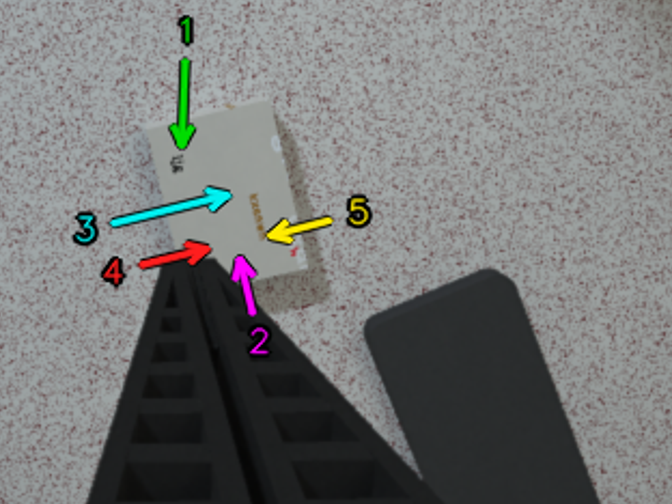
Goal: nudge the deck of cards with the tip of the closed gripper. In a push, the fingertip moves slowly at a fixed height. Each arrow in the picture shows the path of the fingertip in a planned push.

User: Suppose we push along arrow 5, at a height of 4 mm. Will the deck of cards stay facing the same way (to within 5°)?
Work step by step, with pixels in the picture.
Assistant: The push goes from (329, 220) to (270, 235).
In the picture, it goes mostly left.
The center of mass is at (225, 195).
The push's line passes below the center of mass.
Pushing left, below the center of mass, turns it clockwise.
Answer: No
